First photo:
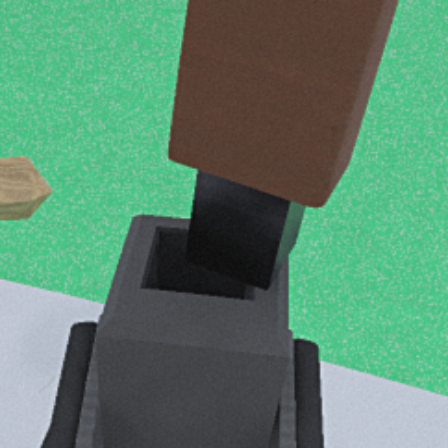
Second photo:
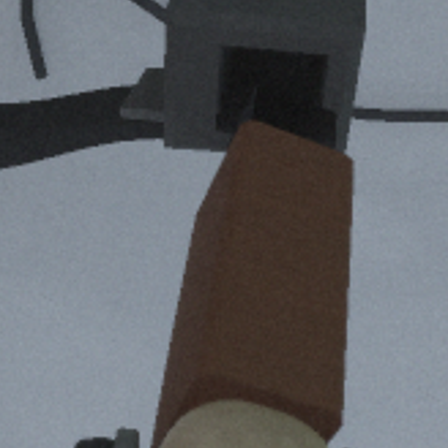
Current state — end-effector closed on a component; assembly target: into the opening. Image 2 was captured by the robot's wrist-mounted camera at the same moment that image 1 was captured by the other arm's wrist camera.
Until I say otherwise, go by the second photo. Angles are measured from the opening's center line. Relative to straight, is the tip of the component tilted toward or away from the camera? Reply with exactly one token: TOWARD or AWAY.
TOWARD

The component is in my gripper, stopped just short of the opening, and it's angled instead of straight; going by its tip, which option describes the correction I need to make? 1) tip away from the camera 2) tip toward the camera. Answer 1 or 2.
1

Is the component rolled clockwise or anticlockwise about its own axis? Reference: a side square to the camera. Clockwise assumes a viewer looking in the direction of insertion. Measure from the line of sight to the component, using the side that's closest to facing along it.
Clockwise

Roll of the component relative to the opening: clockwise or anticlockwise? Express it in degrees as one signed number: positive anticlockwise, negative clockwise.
-18

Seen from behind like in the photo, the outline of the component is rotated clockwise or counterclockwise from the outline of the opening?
clockwise

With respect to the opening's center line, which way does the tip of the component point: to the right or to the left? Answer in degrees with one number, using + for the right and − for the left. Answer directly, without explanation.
+1

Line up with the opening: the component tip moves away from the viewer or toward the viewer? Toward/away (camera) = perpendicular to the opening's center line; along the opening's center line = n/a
Toward

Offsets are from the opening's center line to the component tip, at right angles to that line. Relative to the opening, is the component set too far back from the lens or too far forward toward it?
Too far back from the lens, 4.9 mm.
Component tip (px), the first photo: (241, 254)
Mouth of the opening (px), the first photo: (202, 260)
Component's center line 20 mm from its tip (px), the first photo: (270, 117)
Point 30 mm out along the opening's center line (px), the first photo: (227, 36)
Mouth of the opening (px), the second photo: (270, 93)
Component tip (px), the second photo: (281, 126)
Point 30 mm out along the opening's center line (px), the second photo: (252, 228)
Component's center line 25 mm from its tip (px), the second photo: (265, 245)
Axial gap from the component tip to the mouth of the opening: 0.4 mm
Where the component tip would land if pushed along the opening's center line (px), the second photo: (281, 125)
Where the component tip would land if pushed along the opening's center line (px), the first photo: (241, 256)
